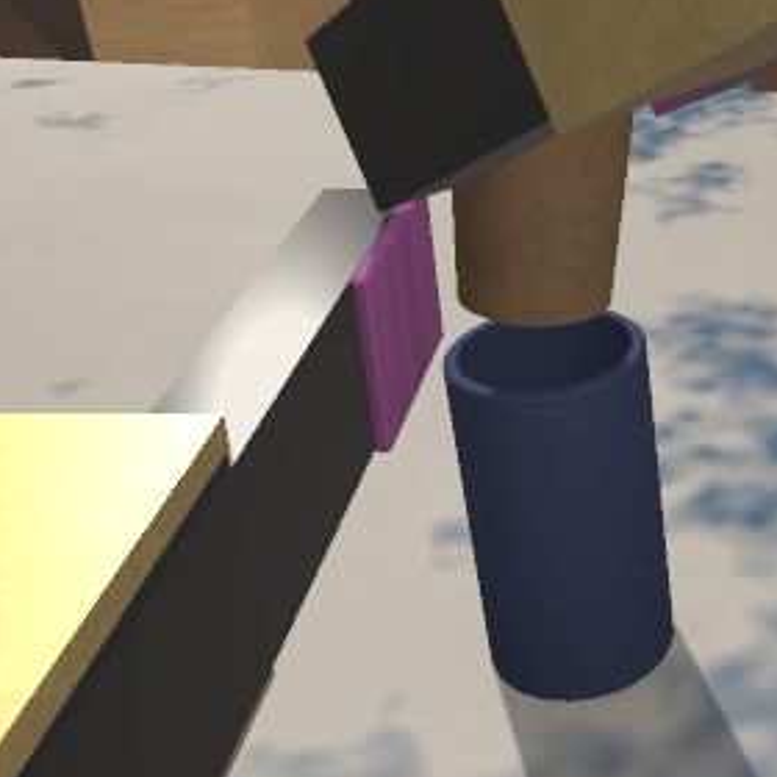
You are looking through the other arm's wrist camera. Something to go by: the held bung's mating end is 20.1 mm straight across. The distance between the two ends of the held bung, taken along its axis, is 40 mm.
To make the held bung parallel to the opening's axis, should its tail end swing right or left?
left
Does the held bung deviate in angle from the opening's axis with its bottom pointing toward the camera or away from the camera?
toward
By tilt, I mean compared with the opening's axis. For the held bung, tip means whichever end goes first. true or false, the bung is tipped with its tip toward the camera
true
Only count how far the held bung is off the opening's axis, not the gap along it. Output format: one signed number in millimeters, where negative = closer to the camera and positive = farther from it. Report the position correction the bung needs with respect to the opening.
1.2
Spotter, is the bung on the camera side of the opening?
Yes
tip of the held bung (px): (534, 296)
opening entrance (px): (544, 348)
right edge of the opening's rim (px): (631, 336)
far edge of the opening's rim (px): (539, 311)
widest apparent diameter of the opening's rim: 177 px
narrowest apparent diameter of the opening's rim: 78 px
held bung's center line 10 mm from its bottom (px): (537, 214)
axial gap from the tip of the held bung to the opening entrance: 7.4 mm
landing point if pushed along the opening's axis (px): (542, 353)
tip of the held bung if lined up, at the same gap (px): (537, 292)
